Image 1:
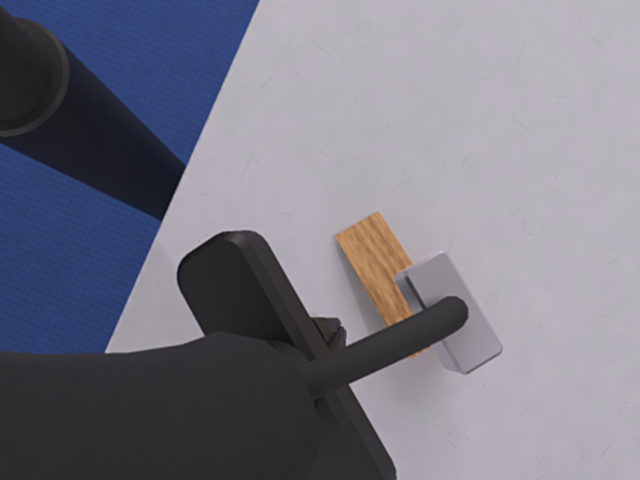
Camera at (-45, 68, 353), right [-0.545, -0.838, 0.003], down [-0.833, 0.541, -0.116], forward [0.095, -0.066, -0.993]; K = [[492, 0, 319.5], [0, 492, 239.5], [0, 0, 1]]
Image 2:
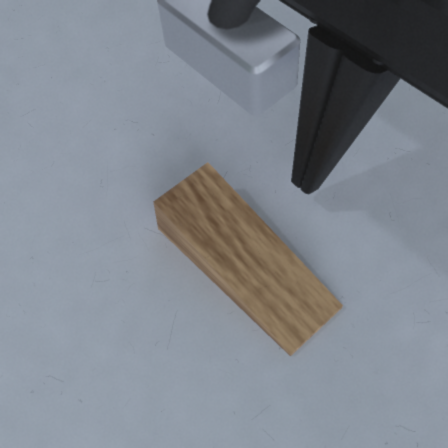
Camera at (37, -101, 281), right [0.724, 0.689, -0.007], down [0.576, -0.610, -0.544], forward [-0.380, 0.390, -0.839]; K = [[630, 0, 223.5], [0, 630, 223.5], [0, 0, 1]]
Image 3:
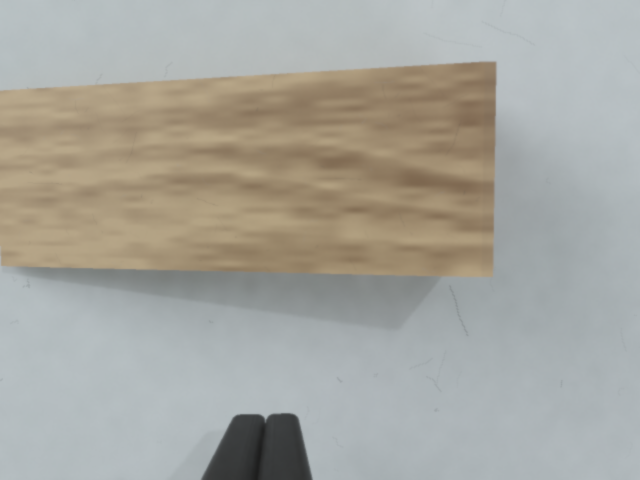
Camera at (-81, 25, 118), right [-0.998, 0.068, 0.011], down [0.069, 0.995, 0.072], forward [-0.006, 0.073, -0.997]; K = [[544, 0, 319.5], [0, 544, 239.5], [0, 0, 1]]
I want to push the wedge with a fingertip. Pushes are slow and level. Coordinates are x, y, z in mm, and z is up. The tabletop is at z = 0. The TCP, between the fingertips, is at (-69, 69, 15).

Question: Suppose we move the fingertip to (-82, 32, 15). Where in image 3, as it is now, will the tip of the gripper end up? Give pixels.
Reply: (322, 237)

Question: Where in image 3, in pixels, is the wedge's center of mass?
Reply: (289, 176)

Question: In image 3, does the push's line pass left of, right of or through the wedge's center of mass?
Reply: Right of it

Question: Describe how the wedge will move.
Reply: It slides, and turns counterclockwise by about 10° (seen from above).

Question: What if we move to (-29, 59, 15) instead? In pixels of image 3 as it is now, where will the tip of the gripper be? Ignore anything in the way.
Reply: (58, 395)

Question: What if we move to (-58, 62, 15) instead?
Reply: (209, 401)

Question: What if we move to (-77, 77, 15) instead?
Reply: (310, 470)

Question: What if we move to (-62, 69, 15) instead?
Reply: (229, 433)
